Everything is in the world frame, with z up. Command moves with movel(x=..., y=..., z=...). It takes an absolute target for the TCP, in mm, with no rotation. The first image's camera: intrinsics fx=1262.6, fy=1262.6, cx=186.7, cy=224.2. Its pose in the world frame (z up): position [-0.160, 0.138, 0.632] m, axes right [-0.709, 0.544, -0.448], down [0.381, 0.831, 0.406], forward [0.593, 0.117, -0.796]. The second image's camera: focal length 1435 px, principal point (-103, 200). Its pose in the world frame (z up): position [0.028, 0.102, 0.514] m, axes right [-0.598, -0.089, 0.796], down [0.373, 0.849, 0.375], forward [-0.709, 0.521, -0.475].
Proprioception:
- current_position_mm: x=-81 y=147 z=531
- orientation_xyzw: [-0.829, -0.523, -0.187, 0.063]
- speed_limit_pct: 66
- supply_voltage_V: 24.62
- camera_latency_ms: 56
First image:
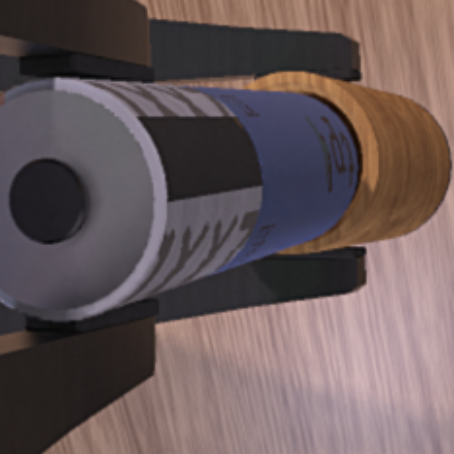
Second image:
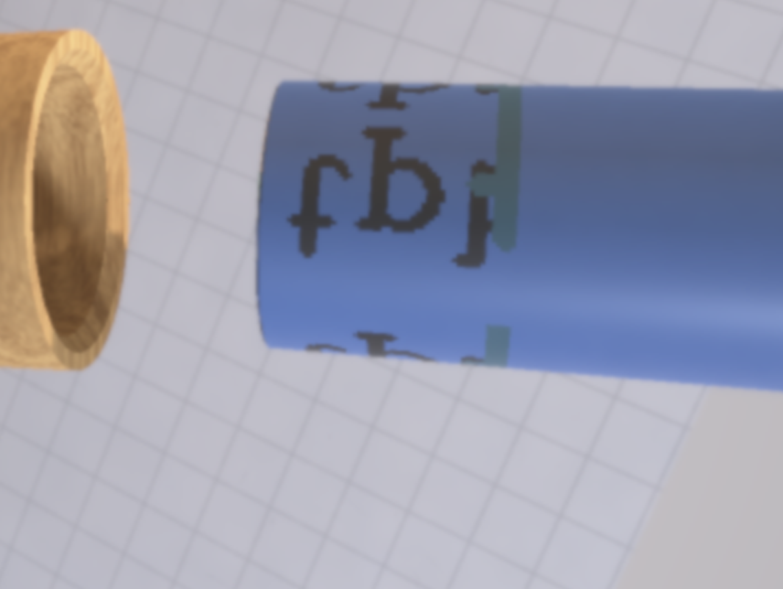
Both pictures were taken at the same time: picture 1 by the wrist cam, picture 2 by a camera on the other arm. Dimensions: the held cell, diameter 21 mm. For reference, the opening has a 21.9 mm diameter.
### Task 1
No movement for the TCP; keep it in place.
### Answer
movel(x=-81, y=147, z=531)

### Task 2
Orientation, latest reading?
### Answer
[-0.829, -0.523, -0.187, 0.063]
